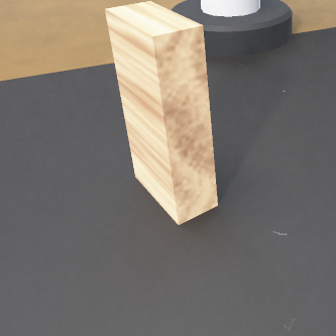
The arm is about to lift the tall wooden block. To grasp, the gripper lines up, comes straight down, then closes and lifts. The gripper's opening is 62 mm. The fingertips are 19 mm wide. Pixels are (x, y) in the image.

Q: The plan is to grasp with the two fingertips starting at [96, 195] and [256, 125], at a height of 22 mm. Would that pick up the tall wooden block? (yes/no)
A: yes
